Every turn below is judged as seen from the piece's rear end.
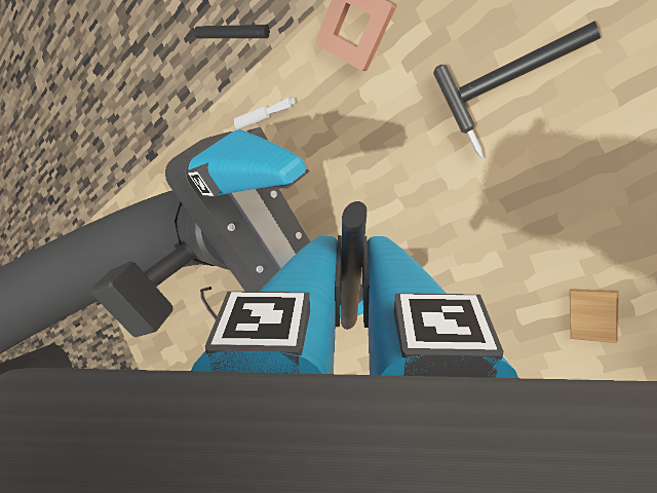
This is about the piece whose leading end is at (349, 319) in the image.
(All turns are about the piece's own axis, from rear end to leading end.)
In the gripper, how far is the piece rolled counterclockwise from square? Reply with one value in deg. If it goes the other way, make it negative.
-20

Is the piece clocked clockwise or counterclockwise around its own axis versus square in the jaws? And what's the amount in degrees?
20° clockwise
